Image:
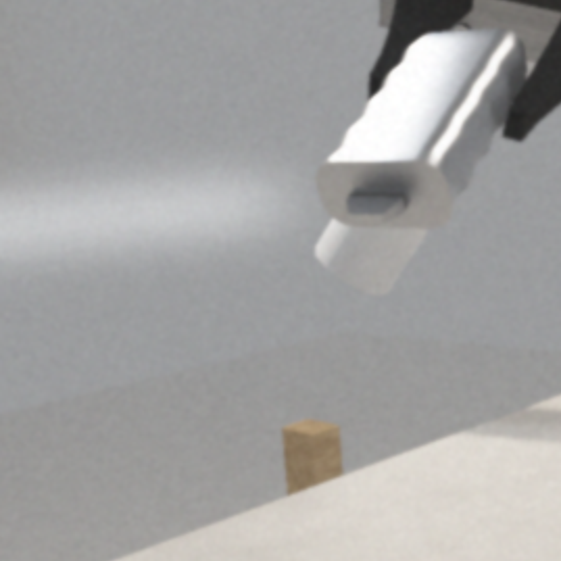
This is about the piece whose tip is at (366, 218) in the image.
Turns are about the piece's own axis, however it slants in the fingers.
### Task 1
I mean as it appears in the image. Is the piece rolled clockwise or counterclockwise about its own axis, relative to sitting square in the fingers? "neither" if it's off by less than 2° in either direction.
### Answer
Counterclockwise

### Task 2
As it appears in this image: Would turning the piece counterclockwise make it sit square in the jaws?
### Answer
No
